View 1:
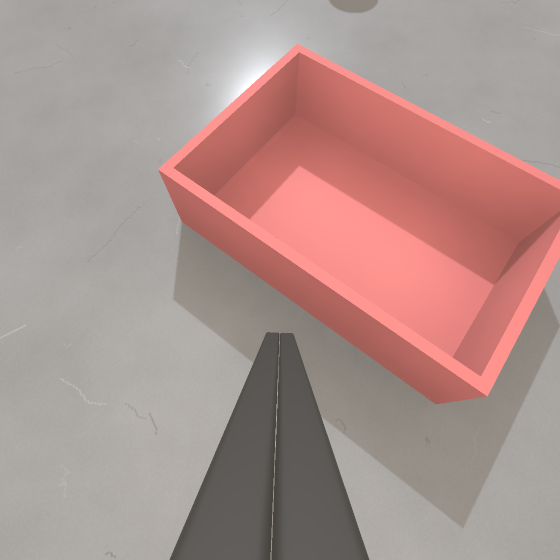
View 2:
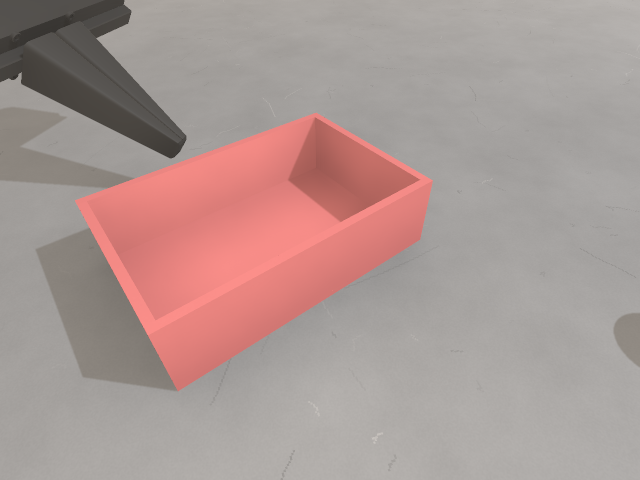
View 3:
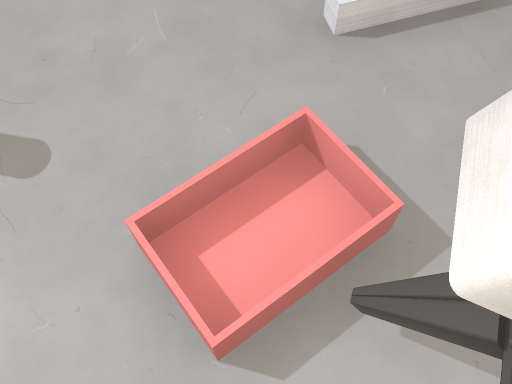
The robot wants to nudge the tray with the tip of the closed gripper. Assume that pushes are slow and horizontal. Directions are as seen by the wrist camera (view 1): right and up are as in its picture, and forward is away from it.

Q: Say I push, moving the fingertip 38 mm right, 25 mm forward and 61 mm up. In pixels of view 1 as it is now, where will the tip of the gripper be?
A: (375, 180)

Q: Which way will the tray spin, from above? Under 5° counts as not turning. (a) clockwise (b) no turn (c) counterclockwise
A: b
